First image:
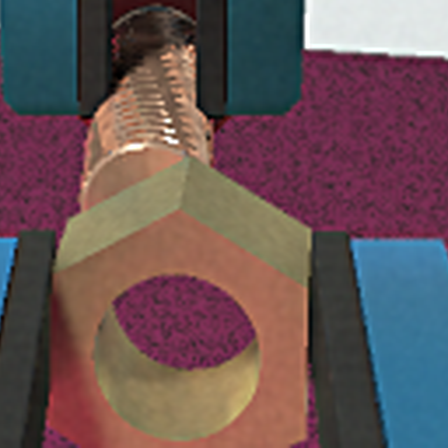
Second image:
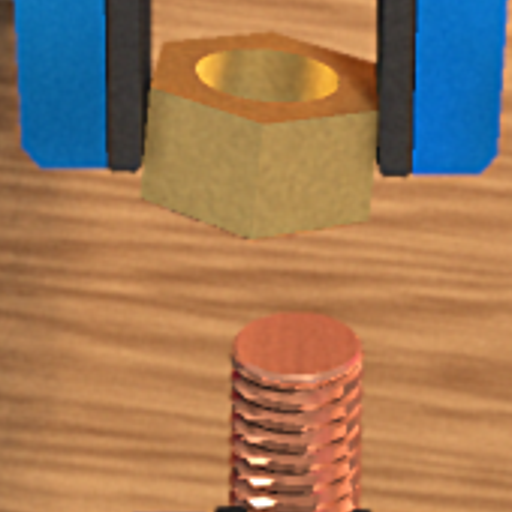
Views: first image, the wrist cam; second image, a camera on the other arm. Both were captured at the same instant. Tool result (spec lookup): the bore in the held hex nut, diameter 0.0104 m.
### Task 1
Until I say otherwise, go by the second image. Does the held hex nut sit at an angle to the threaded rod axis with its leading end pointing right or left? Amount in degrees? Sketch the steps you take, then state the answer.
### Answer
Leading end at [256, 185]
10 mm back along its center line: [270, 54]
If it were straight, that would be at [257, 53]
The difference has a component of 12.3 px right
At about 13.99 px/mm, that's 12.3 / 13.99 = 0.9 mm
Its back end leans asin(0.9 / 10) = 5° that way, so its leading end points left
Answer: Left, 5°
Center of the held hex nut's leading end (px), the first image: [189, 292]
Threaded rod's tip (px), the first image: [146, 209]
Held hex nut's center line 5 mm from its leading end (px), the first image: [182, 329]
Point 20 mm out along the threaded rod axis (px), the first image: [138, 351]
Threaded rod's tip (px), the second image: [297, 342]
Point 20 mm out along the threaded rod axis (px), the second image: [300, 83]
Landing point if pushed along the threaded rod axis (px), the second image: [255, 340]
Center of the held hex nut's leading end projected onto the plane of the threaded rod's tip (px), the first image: [190, 211]

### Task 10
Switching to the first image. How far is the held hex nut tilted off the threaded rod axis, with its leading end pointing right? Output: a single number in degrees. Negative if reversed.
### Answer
5
